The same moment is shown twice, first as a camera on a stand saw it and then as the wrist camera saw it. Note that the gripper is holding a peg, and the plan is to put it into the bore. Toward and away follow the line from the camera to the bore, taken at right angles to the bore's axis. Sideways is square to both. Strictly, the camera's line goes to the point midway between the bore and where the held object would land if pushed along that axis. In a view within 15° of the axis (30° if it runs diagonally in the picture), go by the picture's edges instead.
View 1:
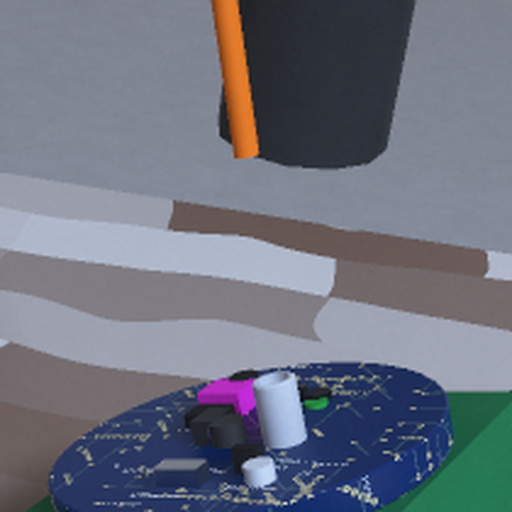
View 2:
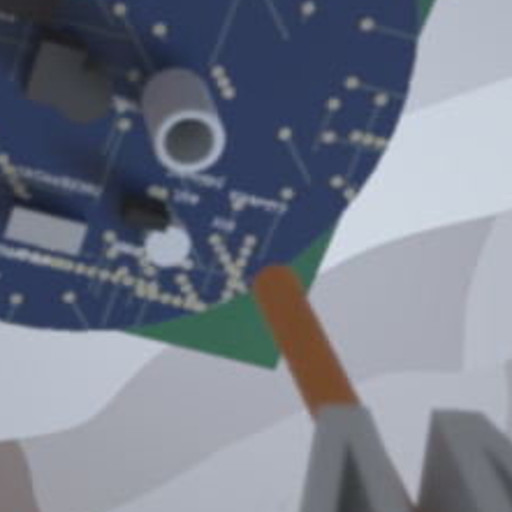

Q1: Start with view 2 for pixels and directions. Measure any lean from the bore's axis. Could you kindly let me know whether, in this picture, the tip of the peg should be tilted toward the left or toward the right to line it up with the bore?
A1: The tip should be tilted toward the right.

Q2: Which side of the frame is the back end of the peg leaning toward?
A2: Right

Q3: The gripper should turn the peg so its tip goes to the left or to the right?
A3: So the tip goes to the right.

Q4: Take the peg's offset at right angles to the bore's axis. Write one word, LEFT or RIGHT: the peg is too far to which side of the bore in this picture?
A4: RIGHT

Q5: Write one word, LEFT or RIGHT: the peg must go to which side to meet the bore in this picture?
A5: LEFT

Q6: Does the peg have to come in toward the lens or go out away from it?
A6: out

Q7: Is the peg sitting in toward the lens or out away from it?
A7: in
